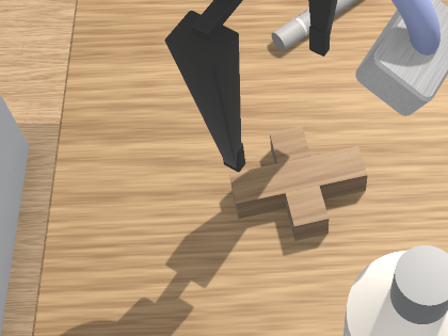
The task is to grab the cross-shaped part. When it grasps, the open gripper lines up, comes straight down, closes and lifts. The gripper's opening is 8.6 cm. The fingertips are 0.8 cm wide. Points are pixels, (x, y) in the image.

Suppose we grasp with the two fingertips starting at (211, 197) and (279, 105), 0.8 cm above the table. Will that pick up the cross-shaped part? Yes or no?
No
